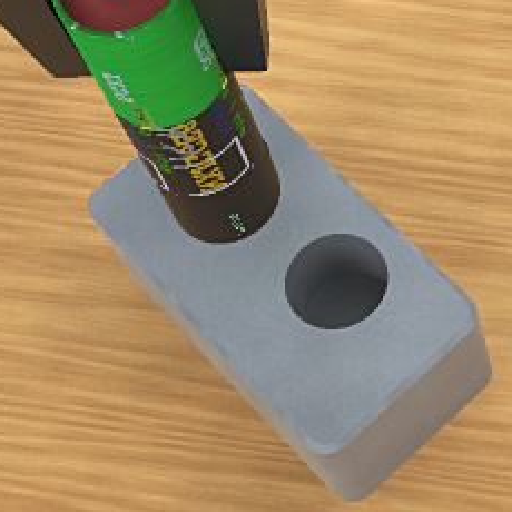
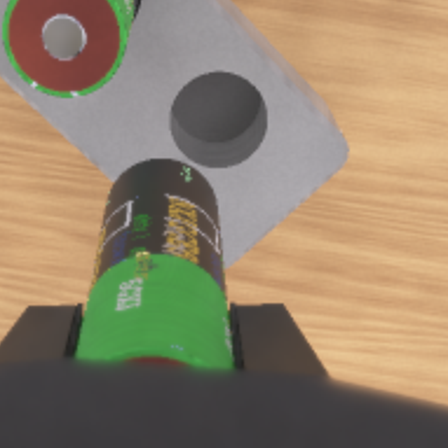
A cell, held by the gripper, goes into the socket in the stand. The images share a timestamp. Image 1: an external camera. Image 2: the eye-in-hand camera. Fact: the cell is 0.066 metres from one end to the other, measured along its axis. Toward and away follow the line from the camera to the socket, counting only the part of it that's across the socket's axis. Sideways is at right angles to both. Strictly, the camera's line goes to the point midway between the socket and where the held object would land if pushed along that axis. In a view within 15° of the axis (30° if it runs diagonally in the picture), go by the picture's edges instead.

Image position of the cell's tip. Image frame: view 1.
[226, 195]
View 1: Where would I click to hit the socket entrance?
[336, 280]
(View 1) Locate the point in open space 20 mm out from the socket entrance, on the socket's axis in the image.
[317, 235]
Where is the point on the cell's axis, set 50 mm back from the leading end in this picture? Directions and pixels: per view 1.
[147, 37]
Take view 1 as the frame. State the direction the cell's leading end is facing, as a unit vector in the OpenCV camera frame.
[0.06, 0.50, 0.86]
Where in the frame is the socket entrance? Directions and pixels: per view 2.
[218, 121]
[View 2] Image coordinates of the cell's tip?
[161, 211]
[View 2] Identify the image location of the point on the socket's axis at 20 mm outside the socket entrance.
[222, 149]
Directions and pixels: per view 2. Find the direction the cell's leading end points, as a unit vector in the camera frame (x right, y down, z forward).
[0.00, -0.46, 0.89]
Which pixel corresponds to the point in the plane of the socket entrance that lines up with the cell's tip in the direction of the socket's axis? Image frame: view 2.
[165, 137]
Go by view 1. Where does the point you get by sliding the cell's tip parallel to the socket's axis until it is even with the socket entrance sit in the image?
[278, 298]
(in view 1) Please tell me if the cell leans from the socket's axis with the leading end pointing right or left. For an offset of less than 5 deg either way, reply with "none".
none
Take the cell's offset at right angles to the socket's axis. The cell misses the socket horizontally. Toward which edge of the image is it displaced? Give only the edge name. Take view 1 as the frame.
left
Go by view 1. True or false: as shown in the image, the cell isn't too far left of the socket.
False
